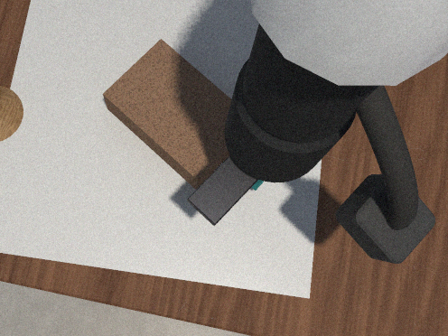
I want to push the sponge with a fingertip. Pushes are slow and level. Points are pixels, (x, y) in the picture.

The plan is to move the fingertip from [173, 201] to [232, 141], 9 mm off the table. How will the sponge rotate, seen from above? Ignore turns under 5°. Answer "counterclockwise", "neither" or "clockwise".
counterclockwise
